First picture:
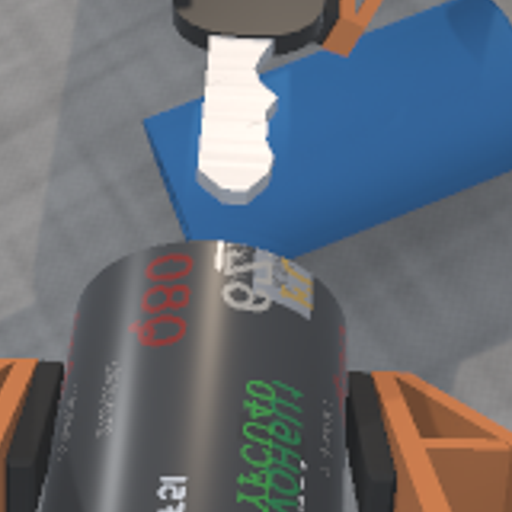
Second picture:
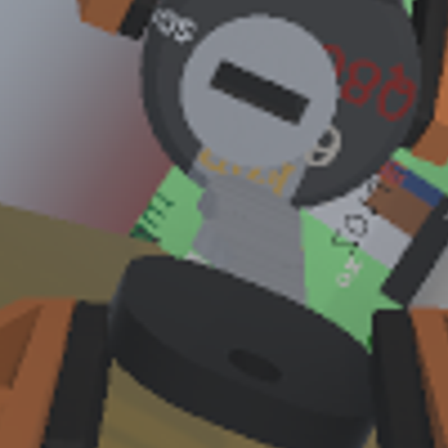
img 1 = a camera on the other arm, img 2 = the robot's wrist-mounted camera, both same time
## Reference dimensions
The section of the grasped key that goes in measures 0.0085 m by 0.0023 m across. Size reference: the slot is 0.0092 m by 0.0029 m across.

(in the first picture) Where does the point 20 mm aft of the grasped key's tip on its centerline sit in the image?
(243, 76)

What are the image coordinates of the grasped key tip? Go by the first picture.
(234, 197)

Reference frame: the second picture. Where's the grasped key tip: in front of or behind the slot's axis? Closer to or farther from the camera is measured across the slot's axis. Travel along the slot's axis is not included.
behind

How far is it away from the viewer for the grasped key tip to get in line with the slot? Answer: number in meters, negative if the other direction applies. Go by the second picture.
-0.0029

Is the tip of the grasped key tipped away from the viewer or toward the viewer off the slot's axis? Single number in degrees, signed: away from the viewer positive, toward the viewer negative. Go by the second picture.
0

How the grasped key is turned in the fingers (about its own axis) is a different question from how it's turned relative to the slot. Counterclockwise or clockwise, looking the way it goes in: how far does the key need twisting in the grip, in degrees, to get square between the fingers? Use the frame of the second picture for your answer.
counterclockwise, 22 degrees

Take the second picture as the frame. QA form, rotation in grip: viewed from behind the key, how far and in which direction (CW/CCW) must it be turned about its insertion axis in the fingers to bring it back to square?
22° CCW

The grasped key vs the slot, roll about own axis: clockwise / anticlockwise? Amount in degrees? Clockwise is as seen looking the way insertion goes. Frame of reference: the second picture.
1° anticlockwise

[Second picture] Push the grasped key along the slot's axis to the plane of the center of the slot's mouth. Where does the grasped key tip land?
(248, 122)

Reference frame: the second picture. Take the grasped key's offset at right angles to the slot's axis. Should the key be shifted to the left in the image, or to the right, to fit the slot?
It should be shifted to the right.

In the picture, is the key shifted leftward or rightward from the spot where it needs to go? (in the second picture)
It's shifted leftward.

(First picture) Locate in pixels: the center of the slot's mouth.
(225, 333)

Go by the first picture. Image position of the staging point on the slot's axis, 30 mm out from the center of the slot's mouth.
(241, 124)

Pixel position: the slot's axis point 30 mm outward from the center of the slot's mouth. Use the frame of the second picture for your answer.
(260, 190)

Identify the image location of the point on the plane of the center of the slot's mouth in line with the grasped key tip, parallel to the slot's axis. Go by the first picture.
(221, 352)

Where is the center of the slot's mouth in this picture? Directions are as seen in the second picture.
(259, 92)

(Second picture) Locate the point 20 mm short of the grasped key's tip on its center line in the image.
(246, 275)

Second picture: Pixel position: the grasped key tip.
(247, 193)

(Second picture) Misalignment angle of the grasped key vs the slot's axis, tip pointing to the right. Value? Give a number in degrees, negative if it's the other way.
0

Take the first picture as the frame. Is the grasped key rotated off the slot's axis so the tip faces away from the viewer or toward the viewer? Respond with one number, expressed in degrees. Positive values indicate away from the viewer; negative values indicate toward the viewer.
0

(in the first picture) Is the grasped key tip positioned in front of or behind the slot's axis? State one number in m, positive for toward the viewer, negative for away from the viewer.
-0.0031

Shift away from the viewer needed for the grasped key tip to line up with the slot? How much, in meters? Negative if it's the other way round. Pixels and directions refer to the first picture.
-0.0031
